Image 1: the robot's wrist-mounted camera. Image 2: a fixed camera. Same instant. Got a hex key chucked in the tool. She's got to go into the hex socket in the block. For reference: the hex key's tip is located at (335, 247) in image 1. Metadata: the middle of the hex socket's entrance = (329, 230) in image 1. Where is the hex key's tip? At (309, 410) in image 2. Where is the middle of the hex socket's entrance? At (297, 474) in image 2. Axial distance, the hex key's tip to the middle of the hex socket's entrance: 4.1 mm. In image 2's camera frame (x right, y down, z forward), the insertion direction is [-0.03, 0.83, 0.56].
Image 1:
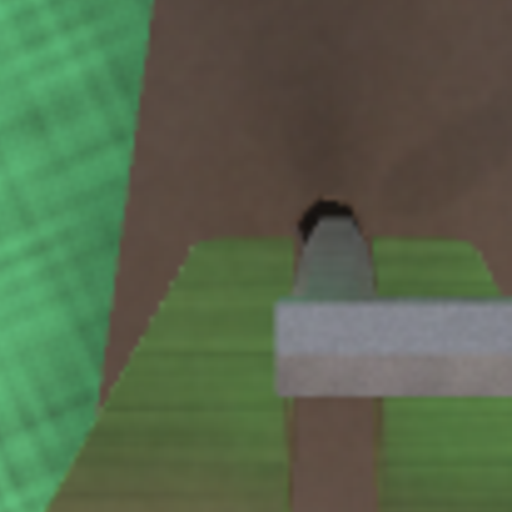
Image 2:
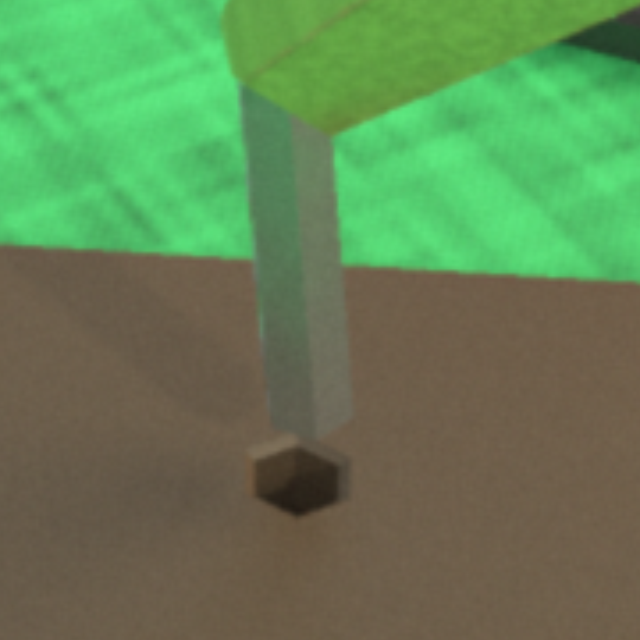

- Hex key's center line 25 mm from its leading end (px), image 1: (334, 278)
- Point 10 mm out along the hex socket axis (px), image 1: (328, 257)
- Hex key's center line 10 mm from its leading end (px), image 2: (297, 268)
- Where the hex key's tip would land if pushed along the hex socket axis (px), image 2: (304, 466)
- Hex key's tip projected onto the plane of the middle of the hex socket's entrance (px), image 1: (335, 236)

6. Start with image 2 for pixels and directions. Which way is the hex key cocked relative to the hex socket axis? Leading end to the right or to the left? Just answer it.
Right

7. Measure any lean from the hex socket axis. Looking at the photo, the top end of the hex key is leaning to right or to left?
left

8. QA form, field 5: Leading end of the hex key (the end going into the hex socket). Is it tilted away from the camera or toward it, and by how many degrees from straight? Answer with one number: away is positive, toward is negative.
1.9°

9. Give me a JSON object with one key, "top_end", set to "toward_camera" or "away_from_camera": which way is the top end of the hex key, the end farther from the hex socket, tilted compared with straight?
{"top_end": "toward_camera"}

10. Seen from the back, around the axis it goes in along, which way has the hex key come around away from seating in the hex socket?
Counterclockwise

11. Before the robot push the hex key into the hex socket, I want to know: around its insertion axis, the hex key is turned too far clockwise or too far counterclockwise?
Too far counterclockwise

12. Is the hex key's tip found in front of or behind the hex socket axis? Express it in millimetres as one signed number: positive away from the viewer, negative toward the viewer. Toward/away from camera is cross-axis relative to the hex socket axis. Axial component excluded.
1

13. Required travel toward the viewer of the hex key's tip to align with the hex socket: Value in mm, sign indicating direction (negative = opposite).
1
